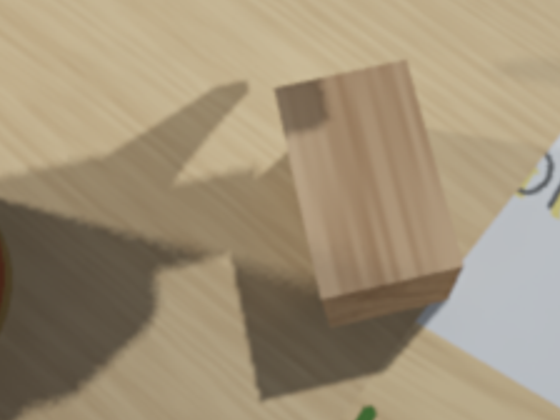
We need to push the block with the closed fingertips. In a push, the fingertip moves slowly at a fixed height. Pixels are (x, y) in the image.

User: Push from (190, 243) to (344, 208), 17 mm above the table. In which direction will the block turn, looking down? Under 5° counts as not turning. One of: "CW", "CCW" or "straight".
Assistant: straight
